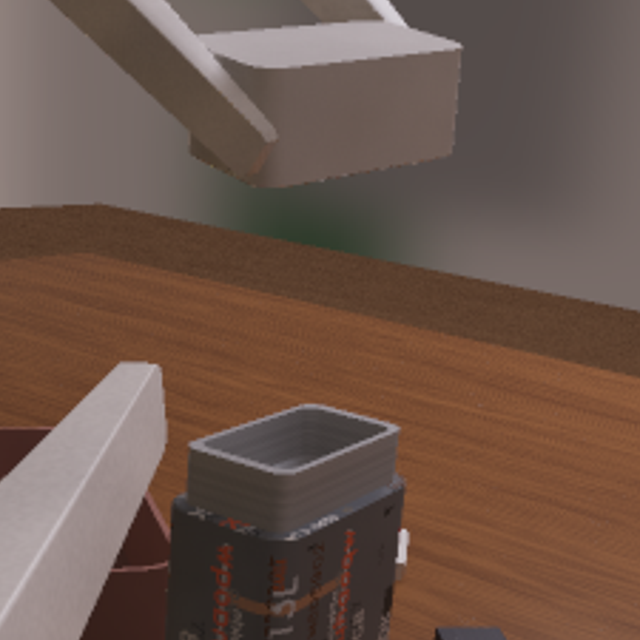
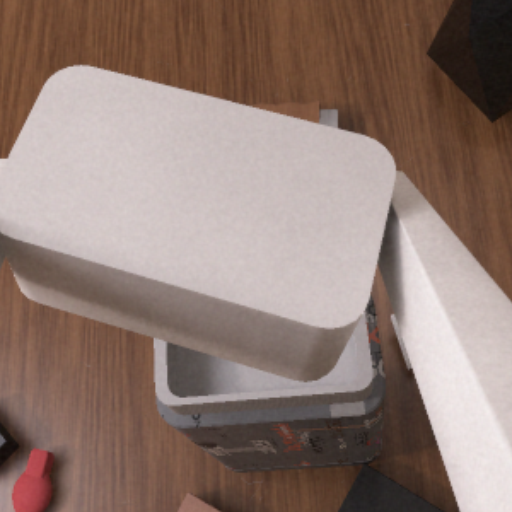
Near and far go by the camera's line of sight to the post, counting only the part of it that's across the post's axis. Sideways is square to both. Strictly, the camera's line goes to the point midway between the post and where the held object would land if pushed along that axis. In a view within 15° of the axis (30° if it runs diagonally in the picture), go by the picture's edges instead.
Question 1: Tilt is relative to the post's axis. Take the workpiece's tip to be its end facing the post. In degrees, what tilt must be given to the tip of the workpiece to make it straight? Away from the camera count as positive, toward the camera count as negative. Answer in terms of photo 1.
-13°
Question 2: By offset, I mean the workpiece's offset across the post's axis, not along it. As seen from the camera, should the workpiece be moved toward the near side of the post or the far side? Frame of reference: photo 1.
near
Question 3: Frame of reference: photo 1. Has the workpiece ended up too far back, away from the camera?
Yes
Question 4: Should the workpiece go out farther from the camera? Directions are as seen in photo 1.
No
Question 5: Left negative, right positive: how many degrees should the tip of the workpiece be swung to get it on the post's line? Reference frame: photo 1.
-3°
